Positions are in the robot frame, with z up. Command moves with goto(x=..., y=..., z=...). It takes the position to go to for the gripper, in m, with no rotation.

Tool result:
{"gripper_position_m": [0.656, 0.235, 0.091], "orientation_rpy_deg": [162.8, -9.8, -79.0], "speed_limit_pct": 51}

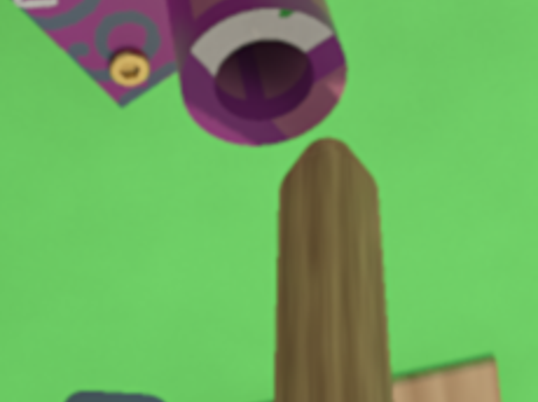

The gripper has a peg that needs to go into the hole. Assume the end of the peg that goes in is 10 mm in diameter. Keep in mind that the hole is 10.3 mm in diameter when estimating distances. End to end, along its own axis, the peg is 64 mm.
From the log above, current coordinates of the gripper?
[0.656, 0.235, 0.091]
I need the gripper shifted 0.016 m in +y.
goto(x=0.656, y=0.251, z=0.091)
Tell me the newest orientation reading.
[162.8, -9.8, -79.0]
